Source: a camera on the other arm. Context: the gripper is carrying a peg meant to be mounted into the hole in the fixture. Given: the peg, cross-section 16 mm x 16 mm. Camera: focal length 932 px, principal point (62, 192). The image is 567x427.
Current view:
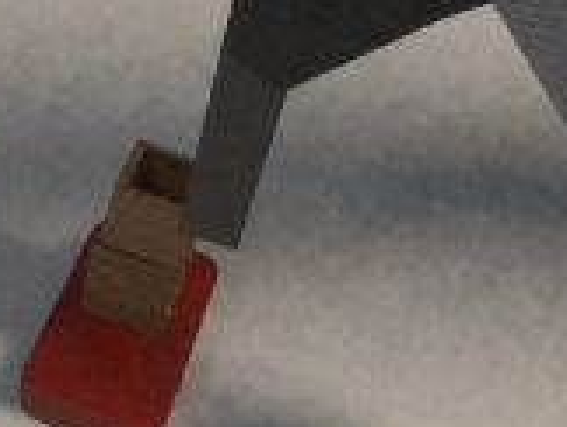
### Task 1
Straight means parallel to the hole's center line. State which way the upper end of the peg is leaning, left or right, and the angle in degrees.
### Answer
Left, 3 degrees

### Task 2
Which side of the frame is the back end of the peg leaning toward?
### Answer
Left

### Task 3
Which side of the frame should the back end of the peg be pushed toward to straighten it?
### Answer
Right

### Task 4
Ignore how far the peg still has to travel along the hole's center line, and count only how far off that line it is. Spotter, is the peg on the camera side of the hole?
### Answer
Yes

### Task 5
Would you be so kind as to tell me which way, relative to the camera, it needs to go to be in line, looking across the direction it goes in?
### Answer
Away from the camera

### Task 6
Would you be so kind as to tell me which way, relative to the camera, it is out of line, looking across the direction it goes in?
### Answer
Toward the camera

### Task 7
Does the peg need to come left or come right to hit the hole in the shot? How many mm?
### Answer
Left, 16.5 mm
